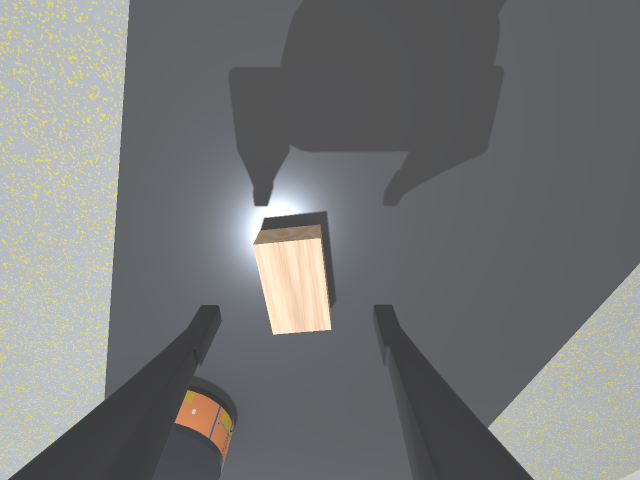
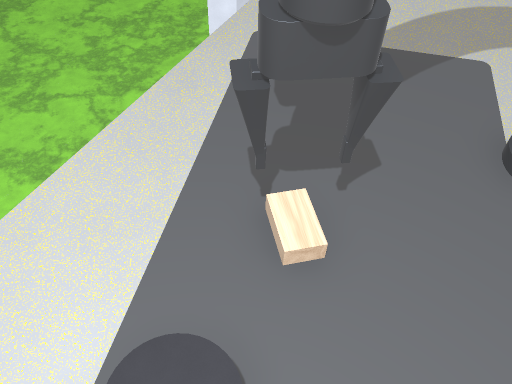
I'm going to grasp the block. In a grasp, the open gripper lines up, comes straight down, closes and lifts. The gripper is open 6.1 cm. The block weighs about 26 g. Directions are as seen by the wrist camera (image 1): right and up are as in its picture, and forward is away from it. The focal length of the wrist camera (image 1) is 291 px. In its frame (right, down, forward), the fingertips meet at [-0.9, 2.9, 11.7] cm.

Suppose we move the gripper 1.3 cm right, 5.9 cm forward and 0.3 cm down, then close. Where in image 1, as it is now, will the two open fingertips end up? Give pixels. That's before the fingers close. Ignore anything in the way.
[275, 293] and [376, 292]

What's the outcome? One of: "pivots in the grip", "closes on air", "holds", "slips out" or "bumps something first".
bumps something first

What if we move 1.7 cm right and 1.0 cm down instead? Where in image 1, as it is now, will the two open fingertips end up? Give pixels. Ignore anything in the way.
[262, 339] and [414, 338]

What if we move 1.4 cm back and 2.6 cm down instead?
[207, 395] and [379, 395]

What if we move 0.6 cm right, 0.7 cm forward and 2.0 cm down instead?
[240, 355] and [383, 354]
